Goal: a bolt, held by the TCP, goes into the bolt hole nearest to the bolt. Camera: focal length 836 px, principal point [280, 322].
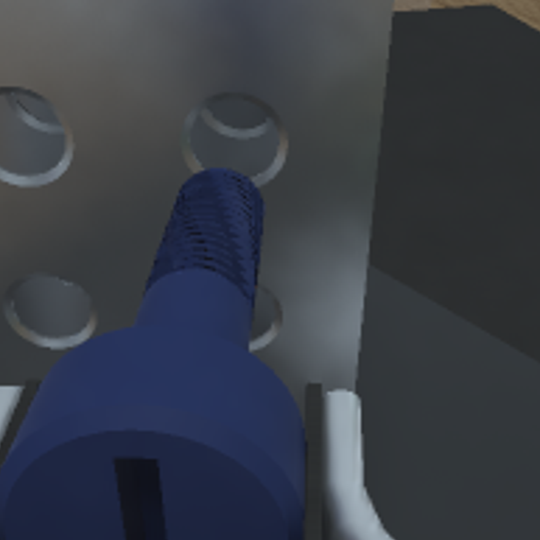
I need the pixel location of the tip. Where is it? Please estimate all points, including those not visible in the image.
[220, 208]
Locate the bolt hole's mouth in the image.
[234, 143]
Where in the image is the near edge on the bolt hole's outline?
[240, 101]
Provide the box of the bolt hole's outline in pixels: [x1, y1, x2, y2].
[189, 100, 278, 184]
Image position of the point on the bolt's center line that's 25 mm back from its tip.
[208, 259]
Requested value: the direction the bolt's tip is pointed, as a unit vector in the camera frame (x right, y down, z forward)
[0.03, -0.52, 0.86]
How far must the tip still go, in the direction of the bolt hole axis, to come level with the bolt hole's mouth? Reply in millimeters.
20 mm
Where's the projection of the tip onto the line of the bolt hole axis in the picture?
[228, 183]
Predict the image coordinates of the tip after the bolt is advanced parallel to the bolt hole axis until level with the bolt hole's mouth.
[226, 166]
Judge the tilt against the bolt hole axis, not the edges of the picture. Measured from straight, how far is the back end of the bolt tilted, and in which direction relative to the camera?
5°, toward the camera
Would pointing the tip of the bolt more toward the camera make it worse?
No
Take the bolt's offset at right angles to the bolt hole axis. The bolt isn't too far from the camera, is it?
Yes, it is.
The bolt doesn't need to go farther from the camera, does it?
No, it doesn't.
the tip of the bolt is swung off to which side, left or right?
right
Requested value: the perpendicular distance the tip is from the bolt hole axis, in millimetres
6
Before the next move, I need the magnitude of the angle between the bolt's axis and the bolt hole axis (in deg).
6
